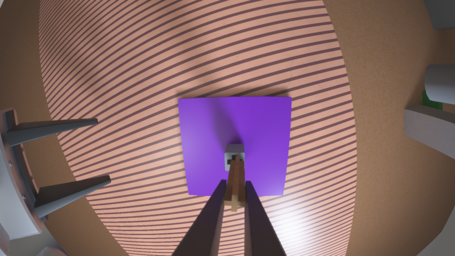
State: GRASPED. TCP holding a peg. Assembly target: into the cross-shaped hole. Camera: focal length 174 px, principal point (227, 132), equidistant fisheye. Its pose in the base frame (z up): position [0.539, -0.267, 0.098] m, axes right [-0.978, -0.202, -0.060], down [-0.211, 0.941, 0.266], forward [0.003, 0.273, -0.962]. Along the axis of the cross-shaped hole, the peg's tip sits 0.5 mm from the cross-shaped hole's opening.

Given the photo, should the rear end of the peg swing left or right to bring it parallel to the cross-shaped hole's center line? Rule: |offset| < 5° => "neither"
neither

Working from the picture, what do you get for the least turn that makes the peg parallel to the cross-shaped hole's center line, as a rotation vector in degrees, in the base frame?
[-2, -2, 0]

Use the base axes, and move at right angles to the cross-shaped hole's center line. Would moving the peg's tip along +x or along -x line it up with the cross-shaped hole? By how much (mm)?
+x, 3 mm

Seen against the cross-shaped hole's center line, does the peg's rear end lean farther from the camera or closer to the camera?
Closer

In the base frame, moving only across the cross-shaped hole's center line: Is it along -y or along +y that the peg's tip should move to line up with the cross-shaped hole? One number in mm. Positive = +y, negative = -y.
+1

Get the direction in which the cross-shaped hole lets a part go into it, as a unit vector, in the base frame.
[0.00, 0.00, -1.00]

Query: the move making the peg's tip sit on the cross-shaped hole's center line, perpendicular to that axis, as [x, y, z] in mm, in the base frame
[2.9, 0.6, 0.0]

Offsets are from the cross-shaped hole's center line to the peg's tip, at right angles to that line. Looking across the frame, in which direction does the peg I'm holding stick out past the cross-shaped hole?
To the right.

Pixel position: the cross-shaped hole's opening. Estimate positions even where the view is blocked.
(234, 161)

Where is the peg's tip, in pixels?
(237, 162)

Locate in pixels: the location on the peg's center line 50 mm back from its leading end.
(235, 186)

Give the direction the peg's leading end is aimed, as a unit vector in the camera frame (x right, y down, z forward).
[0.08, -0.22, 0.97]

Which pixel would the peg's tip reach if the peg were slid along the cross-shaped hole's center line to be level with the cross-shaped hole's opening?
(237, 162)

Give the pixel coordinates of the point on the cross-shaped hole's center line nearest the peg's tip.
(234, 162)

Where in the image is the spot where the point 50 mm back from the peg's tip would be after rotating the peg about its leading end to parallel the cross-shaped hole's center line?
(236, 188)
